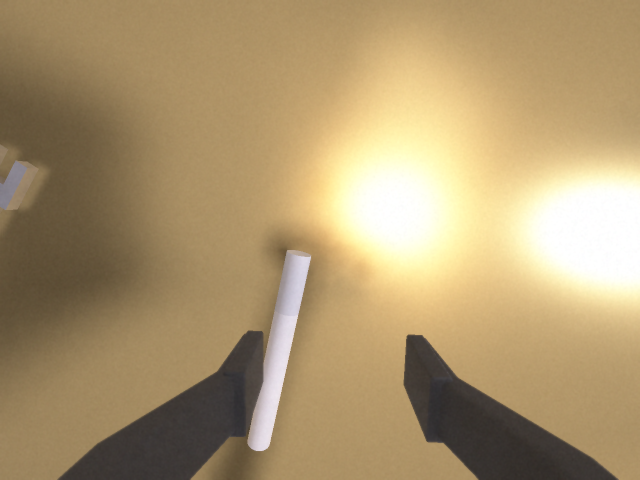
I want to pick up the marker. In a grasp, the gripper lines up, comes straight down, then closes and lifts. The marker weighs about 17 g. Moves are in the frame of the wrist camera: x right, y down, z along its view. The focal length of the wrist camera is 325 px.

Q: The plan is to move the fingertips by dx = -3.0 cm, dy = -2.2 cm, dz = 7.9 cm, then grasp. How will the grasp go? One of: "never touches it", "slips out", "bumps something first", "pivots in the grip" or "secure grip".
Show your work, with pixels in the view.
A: Open fingertips: (239, 282) and (329, 284)
Their height above the table: 0.5 cm
Way in: clear.
The fingers overlap it by 1.1 cm from their tips.
Width at the pads: 1.8 cm
Once gripped, the pads press on it head-on.
Weight: about 17 g
Center of mass: (278, 351), 4.8 cm horizontally from the middle of where it's gripped
The pads can hold that.
Answer: secure grip

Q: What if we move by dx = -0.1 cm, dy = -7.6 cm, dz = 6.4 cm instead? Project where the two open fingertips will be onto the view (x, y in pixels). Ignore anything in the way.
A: (280, 197) and (376, 199)

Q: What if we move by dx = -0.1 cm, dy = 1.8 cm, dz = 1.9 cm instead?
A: (267, 380) and (391, 383)

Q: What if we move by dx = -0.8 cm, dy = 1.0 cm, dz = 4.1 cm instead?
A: (262, 348) and (371, 350)

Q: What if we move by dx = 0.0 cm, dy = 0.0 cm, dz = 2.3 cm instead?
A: (271, 339) and (392, 342)
